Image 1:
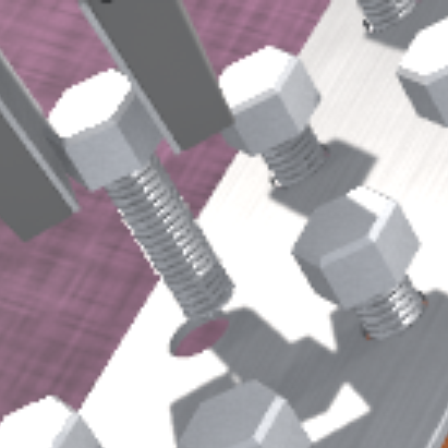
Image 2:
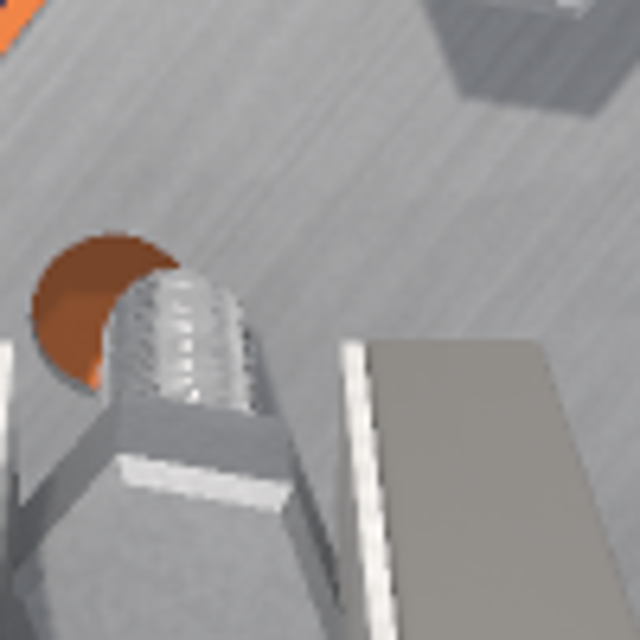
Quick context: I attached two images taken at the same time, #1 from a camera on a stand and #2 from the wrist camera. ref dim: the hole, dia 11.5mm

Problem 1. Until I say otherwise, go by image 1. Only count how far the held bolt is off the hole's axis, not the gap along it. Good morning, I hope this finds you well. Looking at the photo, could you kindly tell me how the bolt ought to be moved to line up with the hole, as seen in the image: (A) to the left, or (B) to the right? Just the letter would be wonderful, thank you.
A
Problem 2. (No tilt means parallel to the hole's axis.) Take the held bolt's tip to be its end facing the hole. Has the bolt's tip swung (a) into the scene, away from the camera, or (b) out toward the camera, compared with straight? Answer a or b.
a
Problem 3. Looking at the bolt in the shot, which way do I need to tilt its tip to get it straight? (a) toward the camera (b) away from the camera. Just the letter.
a
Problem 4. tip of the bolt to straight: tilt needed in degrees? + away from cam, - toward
-2°
